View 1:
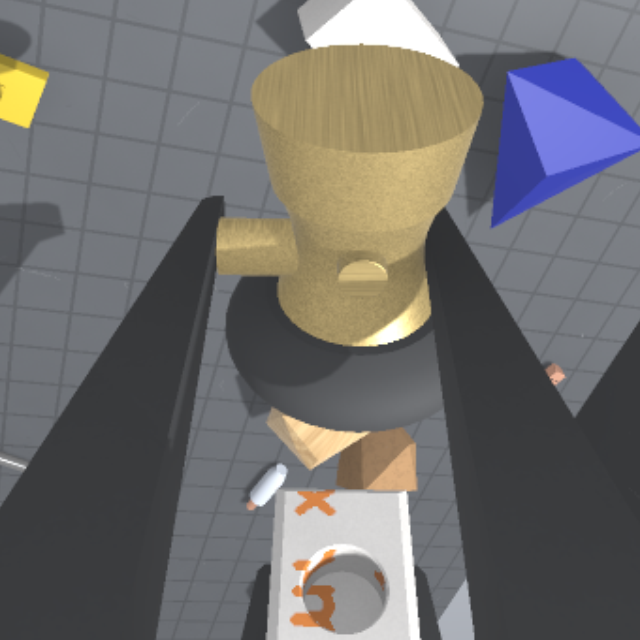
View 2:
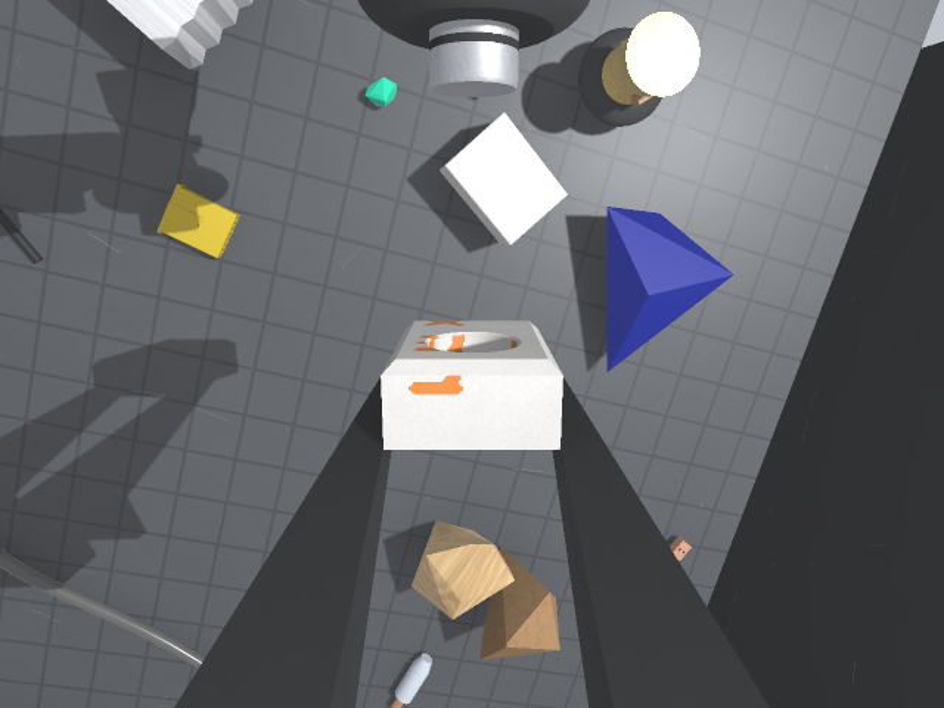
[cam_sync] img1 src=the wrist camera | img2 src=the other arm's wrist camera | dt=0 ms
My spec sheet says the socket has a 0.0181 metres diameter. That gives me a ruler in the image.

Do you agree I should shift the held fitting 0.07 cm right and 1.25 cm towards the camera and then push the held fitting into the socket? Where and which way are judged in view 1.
Yes. It's already straight, so go ahead.
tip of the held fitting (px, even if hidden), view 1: (351, 387)
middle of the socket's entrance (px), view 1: (344, 587)
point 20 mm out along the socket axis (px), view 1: (347, 534)
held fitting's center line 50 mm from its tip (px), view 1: (362, 165)
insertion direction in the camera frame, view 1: [-0.01, 0.82, 0.57]
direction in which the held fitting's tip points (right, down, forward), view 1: [-0.01, 0.82, 0.57]
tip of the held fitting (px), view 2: (473, 89)
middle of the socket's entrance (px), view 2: (473, 341)
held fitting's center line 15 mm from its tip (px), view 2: (473, 6)
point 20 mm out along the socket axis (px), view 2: (473, 238)
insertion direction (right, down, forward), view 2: [0.00, 0.97, 0.24]
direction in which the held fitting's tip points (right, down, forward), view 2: [0.00, 0.97, 0.24]
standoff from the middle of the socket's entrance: 4.85 cm
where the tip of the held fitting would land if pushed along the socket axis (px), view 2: (473, 329)
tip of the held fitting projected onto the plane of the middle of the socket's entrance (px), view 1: (344, 531)

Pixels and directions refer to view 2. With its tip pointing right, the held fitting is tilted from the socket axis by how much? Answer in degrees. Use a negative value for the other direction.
0.0
